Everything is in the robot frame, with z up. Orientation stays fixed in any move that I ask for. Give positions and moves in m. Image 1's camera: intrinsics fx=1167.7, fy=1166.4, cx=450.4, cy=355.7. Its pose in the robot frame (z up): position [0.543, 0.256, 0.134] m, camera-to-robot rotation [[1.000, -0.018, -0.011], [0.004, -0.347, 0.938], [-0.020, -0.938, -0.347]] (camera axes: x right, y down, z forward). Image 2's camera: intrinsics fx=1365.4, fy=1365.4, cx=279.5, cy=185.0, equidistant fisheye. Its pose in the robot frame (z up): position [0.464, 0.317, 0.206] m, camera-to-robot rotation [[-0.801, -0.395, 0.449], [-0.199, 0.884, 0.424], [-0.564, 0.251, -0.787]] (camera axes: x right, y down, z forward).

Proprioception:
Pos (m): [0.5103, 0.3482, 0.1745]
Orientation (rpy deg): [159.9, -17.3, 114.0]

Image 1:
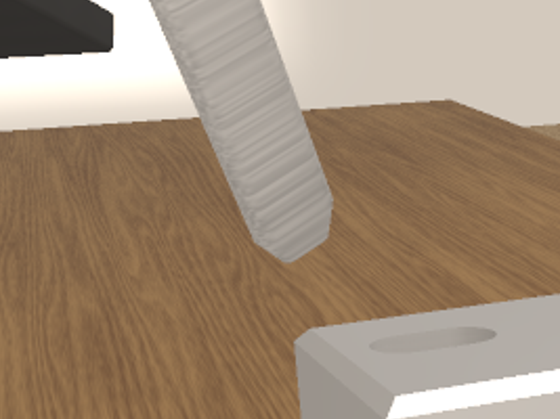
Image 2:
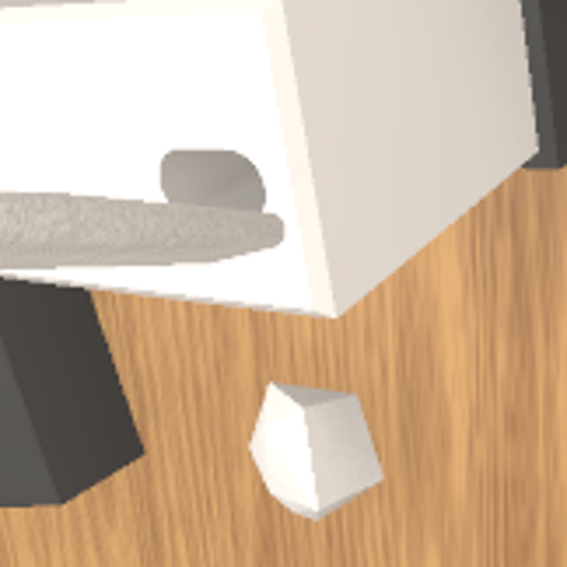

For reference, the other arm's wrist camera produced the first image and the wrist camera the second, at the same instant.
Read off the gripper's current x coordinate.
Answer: 0.5103 m

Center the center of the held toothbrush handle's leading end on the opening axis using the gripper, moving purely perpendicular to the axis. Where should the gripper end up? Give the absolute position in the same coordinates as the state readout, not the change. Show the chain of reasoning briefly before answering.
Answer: Now at [0.5103, 0.3482, 0.1745]
Move by [0.0132, 0.0048, 0.0000]
x: 0.5103 + 0.0132 = 0.5235
y: 0.3482 + 0.0048 = 0.3530
z: 0.1745 + 0.0000 = 0.1745
Final answer: [0.5235, 0.3530, 0.1745]

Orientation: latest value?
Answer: [159.9, -17.3, 114.0]
